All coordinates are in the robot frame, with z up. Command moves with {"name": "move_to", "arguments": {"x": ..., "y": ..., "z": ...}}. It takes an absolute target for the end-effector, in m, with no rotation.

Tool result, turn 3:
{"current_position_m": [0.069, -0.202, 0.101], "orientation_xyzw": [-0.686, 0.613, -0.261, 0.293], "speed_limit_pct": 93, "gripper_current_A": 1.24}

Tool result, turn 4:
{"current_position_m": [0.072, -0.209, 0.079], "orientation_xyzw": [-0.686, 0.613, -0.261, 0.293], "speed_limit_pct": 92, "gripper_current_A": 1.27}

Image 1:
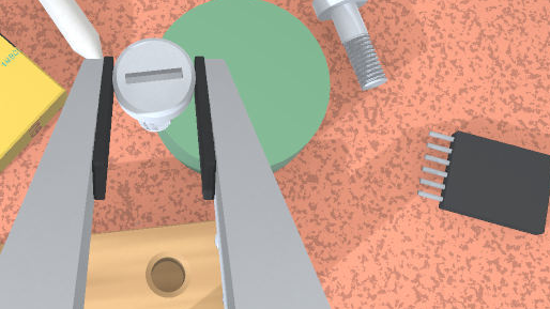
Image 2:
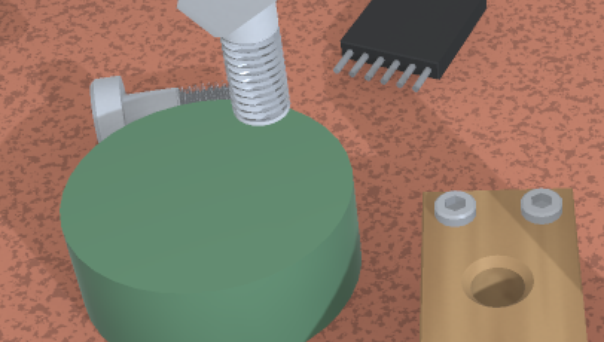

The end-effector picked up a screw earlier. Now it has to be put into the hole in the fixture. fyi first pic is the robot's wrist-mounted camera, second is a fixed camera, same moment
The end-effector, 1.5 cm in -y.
{"name": "move_to", "arguments": {"x": 0.072, "y": -0.224, "z": 0.079}}
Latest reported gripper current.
1.27 A
